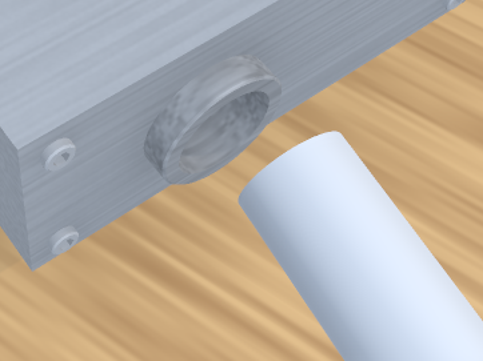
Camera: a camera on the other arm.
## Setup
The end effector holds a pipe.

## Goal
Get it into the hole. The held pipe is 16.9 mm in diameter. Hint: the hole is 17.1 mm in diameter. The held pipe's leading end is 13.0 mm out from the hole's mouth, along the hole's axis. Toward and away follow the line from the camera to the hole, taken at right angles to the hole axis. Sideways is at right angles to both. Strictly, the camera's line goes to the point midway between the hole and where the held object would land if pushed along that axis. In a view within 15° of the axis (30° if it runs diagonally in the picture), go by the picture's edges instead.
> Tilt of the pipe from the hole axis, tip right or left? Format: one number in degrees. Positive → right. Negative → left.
7
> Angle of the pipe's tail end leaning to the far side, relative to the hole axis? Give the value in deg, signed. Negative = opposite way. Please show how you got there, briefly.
If it were straight, the pipe would be seen about 72° from end-on
It's seen about 75° from end-on
Its tail end leans 75 - 72 = 3° to the far side, so its tip points to the near side
Final answer: 3
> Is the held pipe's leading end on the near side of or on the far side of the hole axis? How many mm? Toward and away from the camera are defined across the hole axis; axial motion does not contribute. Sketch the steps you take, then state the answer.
Tip at [290, 169], hole at [224, 133]
Gap along the axis ≈ 13.0 mm
Pushed straight in, it lands at [230, 104]
Its miss has a component of 17.5 px to the near side
Scale that way ≈ 2.59 px/mm
Offset = 17.5 / 2.59 = 6.8 mm
Final answer: Near side, 6.8 mm
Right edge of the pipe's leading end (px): [341, 134]
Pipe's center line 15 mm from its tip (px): [356, 262]
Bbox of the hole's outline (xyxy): [179, 91, 269, 173]
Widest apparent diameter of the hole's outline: 114 px
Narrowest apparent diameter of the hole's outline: 42 px
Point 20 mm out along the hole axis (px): [315, 233]
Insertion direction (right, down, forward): [-0.57, -0.65, 0.50]
